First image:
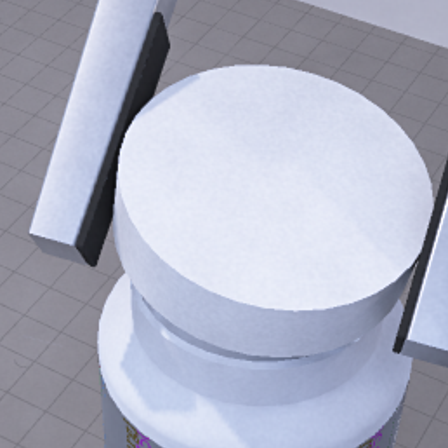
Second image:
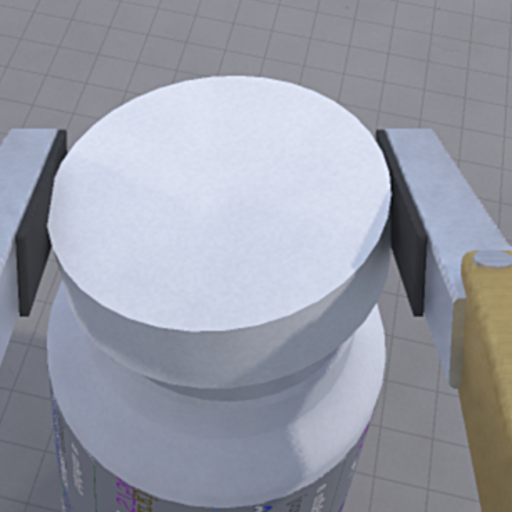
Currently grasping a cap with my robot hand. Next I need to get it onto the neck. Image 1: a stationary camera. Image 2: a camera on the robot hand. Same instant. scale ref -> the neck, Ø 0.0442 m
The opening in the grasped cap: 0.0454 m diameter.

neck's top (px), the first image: (259,267)
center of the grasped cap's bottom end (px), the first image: (263,230)
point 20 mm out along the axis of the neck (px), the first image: (265,176)
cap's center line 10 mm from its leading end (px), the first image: (273,191)
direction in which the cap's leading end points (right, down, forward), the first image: [-0.11, 0.55, 0.83]
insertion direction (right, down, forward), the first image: [0.00, 0.67, 0.74]
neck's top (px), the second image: (223,276)
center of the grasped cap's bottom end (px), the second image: (225,247)
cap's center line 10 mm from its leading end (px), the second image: (219,203)
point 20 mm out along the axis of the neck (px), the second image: (231,200)
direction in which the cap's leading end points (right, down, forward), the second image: [0.10, 0.77, 0.63]
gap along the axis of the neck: 8 mm
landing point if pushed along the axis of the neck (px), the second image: (222,278)
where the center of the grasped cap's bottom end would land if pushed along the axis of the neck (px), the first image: (260,266)

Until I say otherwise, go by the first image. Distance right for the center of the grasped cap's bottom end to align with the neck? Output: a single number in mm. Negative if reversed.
0

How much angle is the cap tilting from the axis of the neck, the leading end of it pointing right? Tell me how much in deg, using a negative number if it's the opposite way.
-7

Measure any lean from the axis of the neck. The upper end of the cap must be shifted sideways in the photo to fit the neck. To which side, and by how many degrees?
Left, 7°

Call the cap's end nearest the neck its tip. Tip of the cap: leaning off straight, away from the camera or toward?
Away

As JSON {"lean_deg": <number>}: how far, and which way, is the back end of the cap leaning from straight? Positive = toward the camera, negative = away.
{"lean_deg": 8}

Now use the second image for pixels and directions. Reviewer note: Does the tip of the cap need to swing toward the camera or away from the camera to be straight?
The tip needs to swing 5° away from the camera.

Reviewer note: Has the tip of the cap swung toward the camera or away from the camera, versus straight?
The tip has swung 5° toward the camera.

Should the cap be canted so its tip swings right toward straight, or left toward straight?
Left
